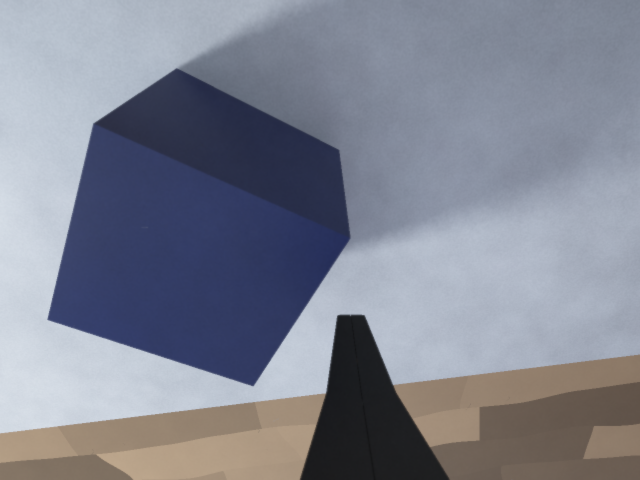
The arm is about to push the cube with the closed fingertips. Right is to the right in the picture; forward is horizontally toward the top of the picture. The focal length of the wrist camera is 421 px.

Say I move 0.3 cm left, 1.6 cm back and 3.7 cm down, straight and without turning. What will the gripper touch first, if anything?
Nothing
